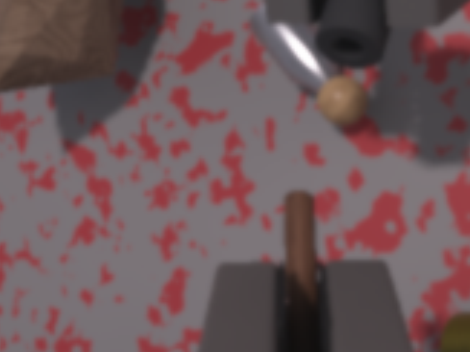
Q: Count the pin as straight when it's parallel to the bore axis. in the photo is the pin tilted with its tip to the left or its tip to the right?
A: left
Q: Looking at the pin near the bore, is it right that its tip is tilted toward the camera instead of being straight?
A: No
